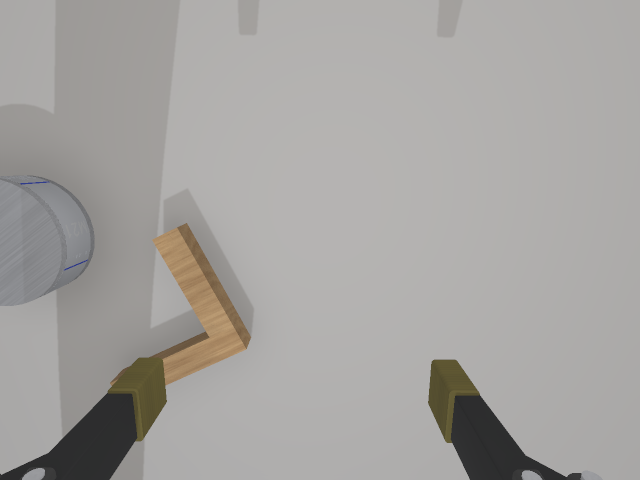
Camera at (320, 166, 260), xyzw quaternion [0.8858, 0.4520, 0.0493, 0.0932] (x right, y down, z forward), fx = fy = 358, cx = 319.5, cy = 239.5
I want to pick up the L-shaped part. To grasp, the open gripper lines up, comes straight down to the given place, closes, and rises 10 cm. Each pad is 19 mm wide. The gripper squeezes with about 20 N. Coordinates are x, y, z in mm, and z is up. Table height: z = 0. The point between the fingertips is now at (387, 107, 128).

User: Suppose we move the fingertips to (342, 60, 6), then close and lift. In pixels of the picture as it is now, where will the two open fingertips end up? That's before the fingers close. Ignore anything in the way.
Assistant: (145, 272) and (293, 274)

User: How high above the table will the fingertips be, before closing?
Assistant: 6 mm

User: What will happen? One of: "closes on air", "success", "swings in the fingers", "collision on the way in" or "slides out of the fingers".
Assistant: success

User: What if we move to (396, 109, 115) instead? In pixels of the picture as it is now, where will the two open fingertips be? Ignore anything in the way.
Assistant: (193, 375) and (434, 377)

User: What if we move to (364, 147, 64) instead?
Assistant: (240, 247) and (432, 248)
